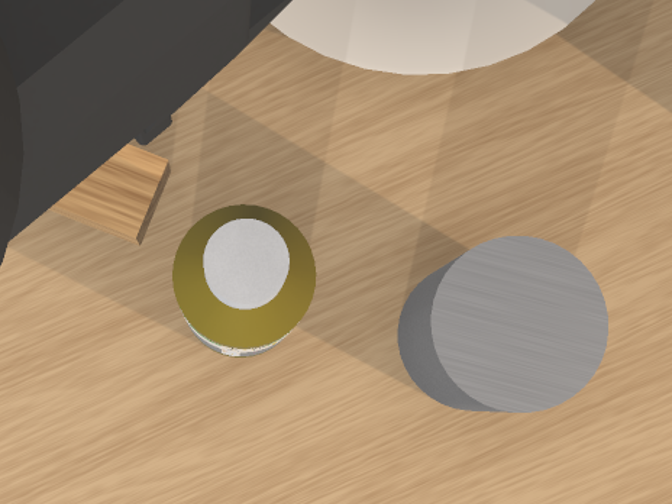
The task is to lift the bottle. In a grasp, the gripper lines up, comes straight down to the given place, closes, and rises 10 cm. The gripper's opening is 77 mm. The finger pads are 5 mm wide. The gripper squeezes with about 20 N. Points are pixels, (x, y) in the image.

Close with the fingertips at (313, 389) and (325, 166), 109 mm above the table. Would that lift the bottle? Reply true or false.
false
